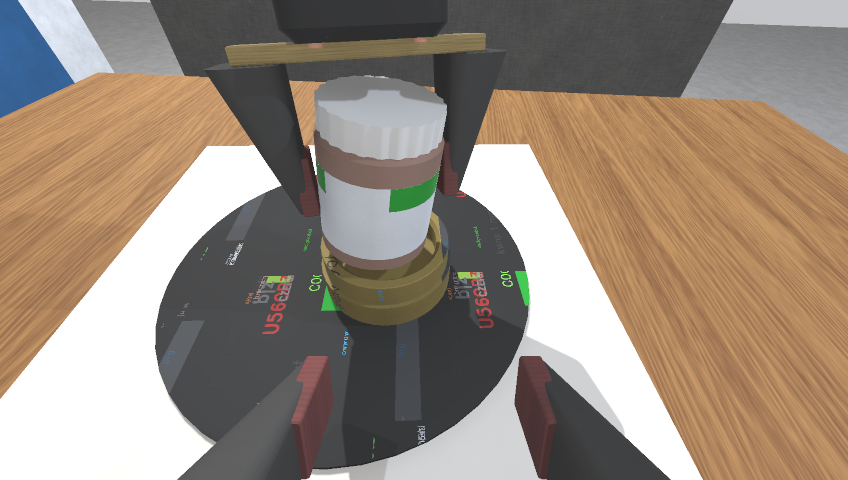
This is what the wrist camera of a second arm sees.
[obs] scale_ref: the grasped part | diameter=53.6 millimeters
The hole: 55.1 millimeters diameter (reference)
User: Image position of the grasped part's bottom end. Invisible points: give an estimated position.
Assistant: (375, 234)

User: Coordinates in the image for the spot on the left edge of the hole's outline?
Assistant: (333, 242)

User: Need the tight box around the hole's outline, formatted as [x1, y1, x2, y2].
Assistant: [333, 205, 436, 277]

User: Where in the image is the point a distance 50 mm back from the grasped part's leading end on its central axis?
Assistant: (379, 149)

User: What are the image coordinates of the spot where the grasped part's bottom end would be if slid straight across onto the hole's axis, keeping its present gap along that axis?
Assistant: (385, 233)

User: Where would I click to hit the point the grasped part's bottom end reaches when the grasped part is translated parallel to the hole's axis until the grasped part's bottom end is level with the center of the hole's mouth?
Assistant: (375, 239)

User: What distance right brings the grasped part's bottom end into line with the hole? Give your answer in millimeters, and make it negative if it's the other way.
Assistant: +5.2

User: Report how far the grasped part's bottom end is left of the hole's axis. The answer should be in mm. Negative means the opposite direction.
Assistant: +5.2

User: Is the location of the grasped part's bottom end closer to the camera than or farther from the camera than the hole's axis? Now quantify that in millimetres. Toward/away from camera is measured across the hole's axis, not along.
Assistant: closer, 0.6 mm

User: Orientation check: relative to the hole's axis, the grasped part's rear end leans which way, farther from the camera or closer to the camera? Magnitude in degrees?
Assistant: farther, 1°

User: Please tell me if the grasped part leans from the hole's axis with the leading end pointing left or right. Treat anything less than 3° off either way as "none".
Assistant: left
